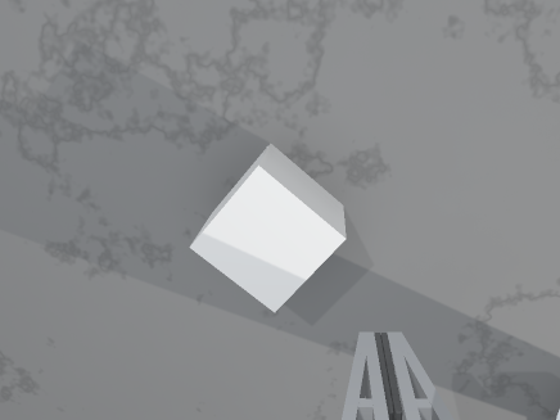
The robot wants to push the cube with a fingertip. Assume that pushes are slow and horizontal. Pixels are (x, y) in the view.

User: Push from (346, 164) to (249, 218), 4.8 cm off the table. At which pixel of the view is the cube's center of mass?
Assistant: (272, 224)

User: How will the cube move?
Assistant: It slides, and turns counterclockwise by about 35° (seen from above).
